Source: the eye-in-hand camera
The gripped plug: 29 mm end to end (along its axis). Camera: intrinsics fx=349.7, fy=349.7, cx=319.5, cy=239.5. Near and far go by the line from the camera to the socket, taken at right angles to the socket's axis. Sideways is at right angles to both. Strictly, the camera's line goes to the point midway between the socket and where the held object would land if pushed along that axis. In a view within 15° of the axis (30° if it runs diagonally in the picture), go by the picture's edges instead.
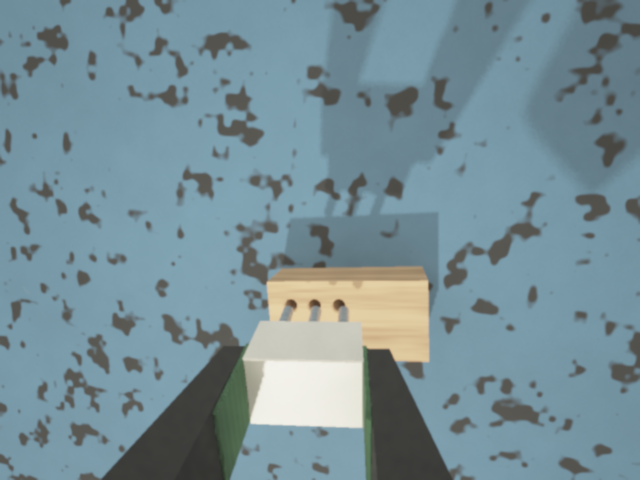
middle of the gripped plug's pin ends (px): (316, 323)
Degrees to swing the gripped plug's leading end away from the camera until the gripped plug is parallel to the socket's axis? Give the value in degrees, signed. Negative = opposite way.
+4.5
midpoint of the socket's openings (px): (315, 317)
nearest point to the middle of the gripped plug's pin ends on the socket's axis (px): (306, 334)
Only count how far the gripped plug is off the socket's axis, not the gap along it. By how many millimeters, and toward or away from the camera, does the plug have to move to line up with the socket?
4.5 mm away from the camera.
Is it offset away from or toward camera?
Toward
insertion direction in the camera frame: [0.18, -0.17, 0.97]
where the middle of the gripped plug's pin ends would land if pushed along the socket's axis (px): (323, 307)
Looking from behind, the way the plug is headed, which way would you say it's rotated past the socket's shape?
Clockwise.
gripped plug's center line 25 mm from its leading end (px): (306, 382)
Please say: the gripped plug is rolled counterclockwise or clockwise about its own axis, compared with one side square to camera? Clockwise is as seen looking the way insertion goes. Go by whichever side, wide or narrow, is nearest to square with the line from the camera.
counterclockwise
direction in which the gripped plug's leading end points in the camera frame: [0.08, -0.30, 0.95]
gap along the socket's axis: 12.8 mm
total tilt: 9.3°
